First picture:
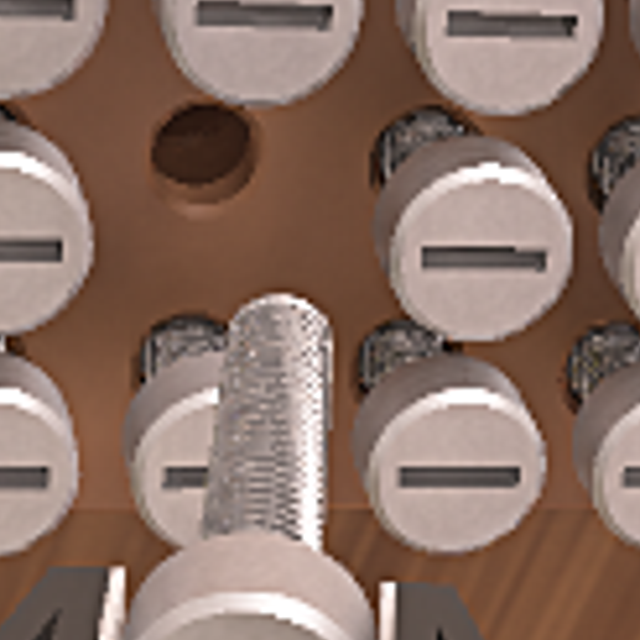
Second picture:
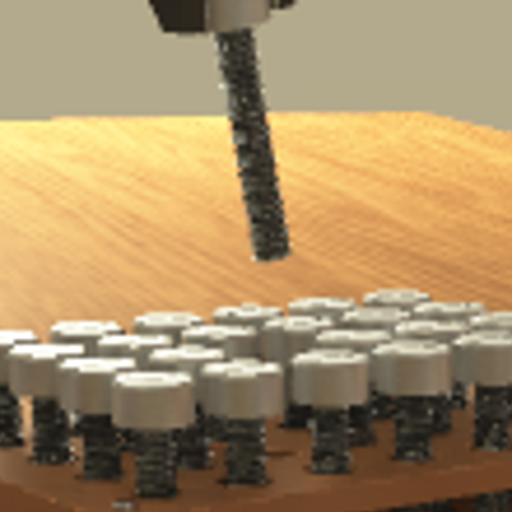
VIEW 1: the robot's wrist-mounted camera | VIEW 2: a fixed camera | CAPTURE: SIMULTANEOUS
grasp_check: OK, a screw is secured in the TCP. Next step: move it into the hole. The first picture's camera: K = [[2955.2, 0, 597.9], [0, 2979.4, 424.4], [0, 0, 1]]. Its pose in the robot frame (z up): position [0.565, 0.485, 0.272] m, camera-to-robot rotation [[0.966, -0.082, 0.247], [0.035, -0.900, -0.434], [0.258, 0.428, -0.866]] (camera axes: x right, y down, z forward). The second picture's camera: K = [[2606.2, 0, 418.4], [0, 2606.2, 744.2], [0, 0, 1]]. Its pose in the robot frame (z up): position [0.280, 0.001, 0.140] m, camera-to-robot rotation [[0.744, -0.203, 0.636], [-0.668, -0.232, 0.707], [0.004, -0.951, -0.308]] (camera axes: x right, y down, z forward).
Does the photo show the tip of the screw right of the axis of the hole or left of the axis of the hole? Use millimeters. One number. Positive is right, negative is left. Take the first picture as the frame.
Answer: 0.0
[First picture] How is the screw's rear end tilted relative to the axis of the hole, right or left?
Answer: Left
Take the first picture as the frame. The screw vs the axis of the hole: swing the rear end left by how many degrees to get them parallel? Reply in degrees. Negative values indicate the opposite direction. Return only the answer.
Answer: -10.9
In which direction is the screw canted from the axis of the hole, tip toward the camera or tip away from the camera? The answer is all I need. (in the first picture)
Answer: Away
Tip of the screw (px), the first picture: (279, 342)
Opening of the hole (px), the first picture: (206, 158)
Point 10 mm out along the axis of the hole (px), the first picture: (223, 201)
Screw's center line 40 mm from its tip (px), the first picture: (254, 610)
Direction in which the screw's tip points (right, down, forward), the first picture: [-0.06, -0.43, 0.90]
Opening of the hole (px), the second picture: (275, 452)
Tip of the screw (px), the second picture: (272, 257)
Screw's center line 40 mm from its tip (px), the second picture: (235, 47)
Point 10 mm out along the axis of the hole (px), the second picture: (274, 401)
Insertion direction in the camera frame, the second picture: [0.00, 0.95, 0.31]
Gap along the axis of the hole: 38.0 mm
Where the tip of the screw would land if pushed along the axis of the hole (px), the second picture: (275, 452)
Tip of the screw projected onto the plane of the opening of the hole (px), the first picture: (206, 159)
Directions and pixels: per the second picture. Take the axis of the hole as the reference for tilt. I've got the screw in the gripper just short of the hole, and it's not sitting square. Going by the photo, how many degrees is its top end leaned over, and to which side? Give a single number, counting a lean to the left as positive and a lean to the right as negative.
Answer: 9.1°
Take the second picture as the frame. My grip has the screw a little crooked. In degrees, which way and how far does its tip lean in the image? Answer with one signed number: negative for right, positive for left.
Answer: -9.1°
